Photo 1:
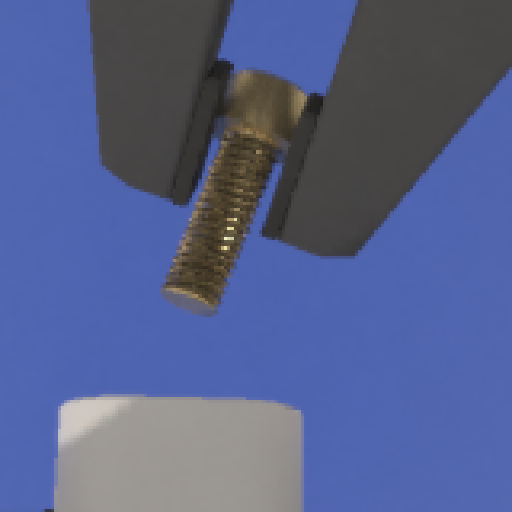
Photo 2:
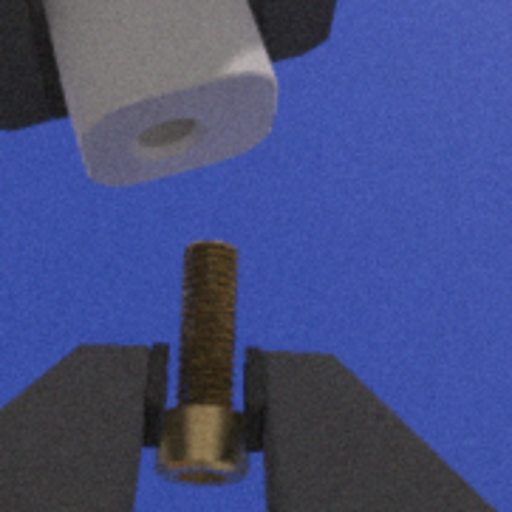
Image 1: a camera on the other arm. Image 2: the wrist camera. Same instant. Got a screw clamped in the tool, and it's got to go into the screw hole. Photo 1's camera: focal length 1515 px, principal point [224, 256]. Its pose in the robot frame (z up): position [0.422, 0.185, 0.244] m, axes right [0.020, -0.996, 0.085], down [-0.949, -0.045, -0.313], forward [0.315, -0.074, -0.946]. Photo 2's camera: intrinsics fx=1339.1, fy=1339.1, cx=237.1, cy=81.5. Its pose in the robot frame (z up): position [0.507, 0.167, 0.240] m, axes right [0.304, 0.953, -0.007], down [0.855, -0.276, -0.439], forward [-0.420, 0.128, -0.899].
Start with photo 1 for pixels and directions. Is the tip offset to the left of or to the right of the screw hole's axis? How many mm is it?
1 mm left
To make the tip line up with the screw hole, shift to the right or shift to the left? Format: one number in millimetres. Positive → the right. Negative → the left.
1
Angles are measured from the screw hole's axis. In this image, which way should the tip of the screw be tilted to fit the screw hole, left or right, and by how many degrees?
Right, 19 degrees
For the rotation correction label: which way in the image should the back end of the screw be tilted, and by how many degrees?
Left, 19°
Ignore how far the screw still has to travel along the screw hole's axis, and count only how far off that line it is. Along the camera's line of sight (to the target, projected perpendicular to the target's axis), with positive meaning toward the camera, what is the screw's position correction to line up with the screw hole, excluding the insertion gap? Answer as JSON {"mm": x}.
{"mm": 4}
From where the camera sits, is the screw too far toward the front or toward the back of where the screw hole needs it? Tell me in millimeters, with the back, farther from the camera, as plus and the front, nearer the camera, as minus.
+4 mm
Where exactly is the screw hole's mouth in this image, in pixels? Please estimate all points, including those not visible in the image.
[197, 419]
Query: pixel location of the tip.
[187, 303]
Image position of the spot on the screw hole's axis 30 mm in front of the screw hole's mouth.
[206, 106]
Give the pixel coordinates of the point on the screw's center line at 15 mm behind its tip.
[243, 164]
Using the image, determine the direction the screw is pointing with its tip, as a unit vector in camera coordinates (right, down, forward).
[-0.35, 0.89, -0.28]
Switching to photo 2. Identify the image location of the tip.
[211, 249]
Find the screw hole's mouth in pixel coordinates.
[168, 139]
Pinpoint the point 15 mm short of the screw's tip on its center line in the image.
[205, 392]
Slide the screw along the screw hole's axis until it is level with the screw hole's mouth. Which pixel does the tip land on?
[179, 153]
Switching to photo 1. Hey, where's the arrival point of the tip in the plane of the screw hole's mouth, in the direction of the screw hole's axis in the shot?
[184, 426]
